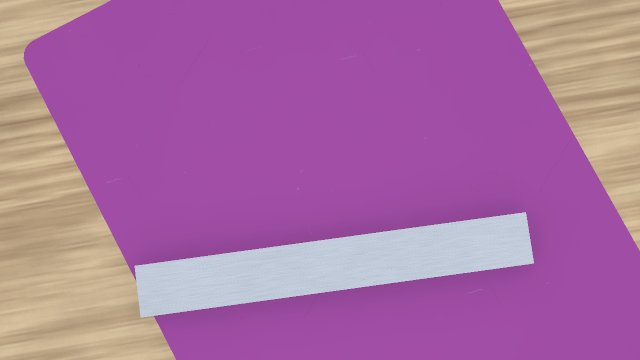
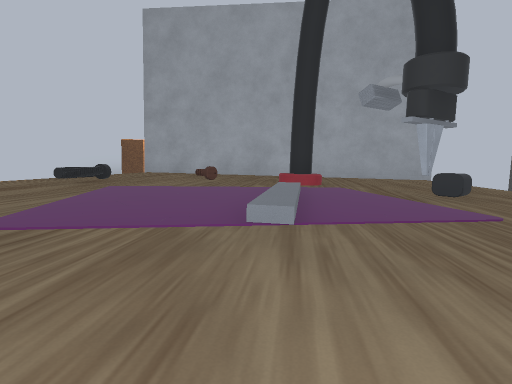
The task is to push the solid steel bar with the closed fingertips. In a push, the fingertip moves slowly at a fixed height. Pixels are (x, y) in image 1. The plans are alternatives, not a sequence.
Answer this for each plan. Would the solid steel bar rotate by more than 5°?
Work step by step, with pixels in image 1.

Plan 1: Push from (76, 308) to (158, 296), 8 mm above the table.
Center of mass: (334, 264)
Looking along the push, its line passes 4 mm right of the center of mass.
That leaves almost no lever to turn it.
Answer: No

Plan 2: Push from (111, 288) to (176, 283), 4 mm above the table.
Center of mass: (334, 264)
Looking along the push, its line passes 4 mm right of the center of mass.
That leaves almost no lever to turn it.
Answer: No

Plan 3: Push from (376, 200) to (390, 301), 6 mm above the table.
Center of mass: (334, 264)
Looking along the push, its line passes 33 mm left of the center of mass.
Pushing on the left turns it clockwise.
Answer: Yes

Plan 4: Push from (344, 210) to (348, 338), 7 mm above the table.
Center of mass: (334, 264)
Looking along the push, its line passes 8 mm left of the center of mass.
Pushing on the left turns it clockwise.
Answer: Yes

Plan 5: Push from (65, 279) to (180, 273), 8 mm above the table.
Center of mass: (334, 264)
The line of the push goes through the center of mass.
That leaves almost no lever to turn it.
Answer: No
